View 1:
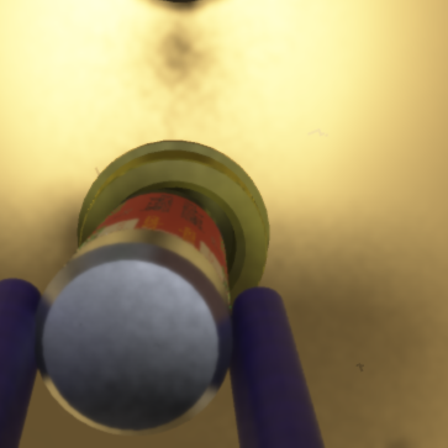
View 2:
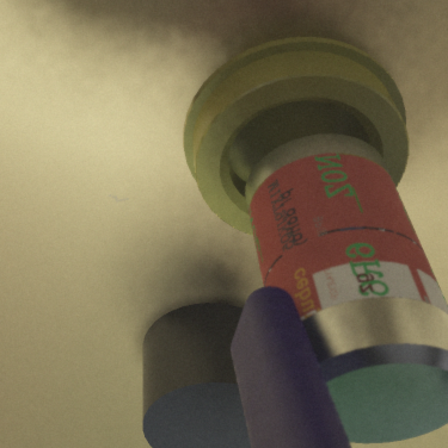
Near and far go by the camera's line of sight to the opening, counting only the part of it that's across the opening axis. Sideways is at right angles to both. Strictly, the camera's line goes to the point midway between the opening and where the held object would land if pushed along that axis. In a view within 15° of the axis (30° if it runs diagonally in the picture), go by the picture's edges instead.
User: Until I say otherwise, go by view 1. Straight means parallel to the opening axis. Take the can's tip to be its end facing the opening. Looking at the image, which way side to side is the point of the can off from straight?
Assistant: Right
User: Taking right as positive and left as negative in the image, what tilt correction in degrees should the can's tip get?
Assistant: -4°
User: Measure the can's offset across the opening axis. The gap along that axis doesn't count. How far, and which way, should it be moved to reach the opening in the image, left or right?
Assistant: 3 mm right
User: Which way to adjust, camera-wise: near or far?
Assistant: Far.
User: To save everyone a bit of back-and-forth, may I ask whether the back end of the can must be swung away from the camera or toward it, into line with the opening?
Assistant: Away
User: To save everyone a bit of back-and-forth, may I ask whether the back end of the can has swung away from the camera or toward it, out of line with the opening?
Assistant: Toward
